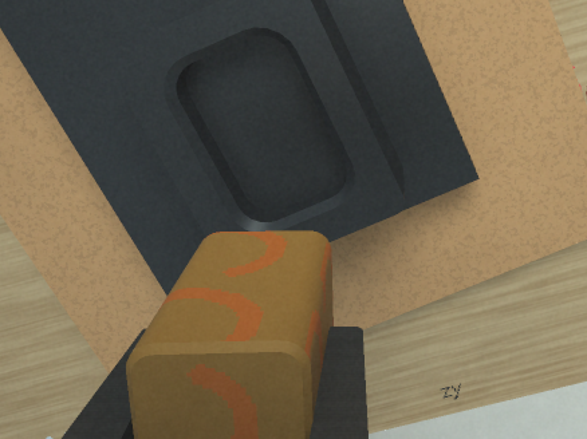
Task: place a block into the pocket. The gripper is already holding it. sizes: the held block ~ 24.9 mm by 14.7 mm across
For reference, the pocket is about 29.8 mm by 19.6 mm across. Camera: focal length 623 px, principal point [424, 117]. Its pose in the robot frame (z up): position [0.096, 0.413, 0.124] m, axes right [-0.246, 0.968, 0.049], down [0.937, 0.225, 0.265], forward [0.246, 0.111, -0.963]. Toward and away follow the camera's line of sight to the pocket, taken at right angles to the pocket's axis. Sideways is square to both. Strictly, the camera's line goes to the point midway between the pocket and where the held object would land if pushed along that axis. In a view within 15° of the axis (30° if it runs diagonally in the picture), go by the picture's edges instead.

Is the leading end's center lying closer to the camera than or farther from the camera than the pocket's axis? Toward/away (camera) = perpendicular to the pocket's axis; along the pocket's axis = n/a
Farther
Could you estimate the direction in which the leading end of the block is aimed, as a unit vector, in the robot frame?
[0.02, -0.01, -1.00]
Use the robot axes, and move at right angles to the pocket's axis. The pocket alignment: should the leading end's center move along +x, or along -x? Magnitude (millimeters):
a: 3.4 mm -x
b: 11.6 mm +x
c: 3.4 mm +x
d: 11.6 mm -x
d
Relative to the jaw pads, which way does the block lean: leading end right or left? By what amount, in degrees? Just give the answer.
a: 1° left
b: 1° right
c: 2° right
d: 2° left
d
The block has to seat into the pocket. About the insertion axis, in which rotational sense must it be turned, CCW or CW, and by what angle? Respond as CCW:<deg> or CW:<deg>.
CCW:24
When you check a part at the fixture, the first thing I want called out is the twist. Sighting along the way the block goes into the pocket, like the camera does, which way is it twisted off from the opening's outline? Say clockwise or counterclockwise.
clockwise
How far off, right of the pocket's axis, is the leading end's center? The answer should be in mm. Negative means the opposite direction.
12.1
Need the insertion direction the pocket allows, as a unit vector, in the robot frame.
[0.00, 0.00, -1.00]
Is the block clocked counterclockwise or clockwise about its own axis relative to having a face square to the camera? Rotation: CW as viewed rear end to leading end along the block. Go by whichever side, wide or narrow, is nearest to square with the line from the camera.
Counterclockwise
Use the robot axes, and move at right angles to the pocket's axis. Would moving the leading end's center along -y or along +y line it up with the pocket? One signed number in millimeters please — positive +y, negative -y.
-9.8
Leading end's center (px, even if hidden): [271, 325]
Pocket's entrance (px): [261, 135]
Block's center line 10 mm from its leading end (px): [254, 382]
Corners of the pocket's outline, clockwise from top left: [161, 76], [274, 26], [355, 190], [250, 234]
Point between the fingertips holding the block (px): [260, 344]
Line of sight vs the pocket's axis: 21°
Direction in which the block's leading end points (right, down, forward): [-0.06, -0.25, 0.97]
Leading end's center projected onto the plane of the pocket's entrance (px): [307, 212]
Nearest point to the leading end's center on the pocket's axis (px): [202, 220]
